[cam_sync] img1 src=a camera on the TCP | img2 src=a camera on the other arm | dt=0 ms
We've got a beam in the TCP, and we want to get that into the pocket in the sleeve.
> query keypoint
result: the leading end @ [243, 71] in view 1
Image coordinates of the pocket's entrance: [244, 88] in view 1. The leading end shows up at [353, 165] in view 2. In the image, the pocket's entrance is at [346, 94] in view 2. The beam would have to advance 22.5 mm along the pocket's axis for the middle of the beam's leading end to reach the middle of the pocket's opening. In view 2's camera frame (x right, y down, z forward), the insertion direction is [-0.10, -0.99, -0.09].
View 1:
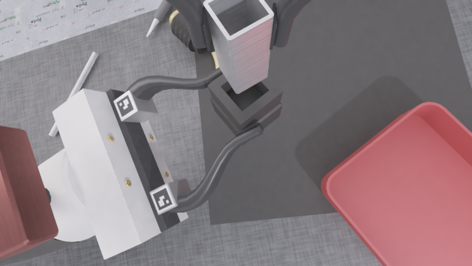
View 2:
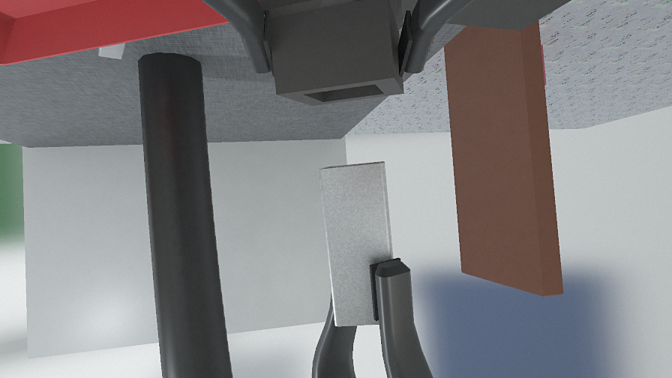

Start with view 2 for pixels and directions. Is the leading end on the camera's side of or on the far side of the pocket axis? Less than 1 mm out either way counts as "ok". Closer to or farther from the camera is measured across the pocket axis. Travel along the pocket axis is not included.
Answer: ok

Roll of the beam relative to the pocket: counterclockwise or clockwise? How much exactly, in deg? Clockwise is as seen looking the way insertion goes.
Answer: 8° clockwise

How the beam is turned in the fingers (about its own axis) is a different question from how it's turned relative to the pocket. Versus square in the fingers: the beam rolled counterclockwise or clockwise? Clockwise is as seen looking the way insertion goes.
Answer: Counterclockwise

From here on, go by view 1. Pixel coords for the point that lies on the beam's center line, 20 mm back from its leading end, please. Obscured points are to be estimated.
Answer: [241, 51]

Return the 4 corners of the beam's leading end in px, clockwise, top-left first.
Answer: [218, 66], [249, 48], [268, 76], [236, 94]

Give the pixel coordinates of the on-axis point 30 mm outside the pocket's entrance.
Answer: [242, 64]

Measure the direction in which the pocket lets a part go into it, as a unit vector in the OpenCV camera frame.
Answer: [0.06, 0.26, 0.96]

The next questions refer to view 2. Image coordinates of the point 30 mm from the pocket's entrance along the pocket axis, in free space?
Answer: [355, 188]

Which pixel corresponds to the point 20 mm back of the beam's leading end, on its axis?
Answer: [359, 226]

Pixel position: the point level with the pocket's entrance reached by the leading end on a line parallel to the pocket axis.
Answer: [346, 94]

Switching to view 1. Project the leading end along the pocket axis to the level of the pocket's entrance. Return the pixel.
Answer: [244, 88]
